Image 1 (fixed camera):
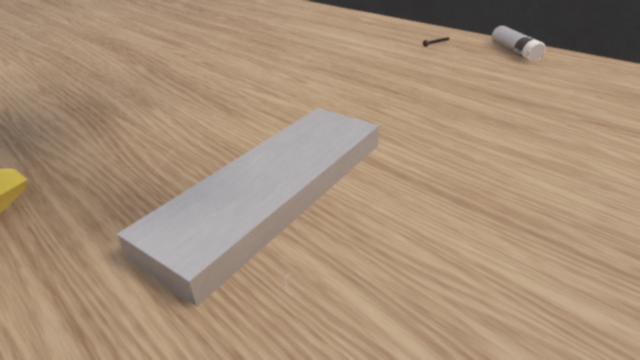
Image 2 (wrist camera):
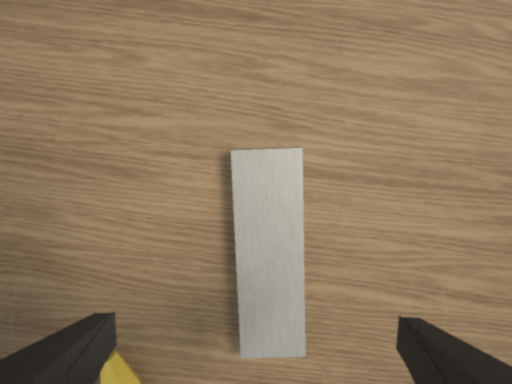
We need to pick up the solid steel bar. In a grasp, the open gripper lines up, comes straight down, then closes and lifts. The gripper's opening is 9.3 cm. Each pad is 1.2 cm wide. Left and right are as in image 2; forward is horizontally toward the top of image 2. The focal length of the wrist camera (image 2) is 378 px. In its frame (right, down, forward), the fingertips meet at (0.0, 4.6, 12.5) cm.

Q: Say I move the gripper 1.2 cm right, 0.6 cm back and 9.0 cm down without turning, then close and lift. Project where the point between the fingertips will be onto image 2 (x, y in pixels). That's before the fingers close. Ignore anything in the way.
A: (278, 254)

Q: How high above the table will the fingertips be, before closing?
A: 0.6 cm

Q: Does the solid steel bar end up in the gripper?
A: Yes

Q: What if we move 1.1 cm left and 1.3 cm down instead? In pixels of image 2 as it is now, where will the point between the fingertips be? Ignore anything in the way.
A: (225, 311)

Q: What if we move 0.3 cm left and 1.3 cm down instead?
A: (249, 310)

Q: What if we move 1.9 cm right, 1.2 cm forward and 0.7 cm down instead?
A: (312, 287)

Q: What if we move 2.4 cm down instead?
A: (256, 296)
